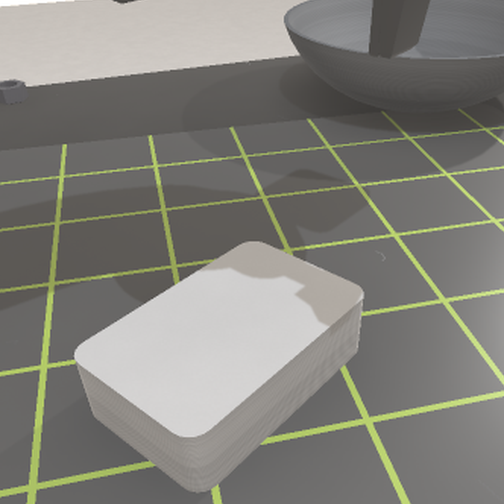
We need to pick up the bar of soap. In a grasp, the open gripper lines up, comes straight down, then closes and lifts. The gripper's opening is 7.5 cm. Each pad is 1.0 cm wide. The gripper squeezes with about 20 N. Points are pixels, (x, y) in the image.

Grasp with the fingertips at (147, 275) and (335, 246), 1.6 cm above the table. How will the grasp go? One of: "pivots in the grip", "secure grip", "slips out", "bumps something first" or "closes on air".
slips out
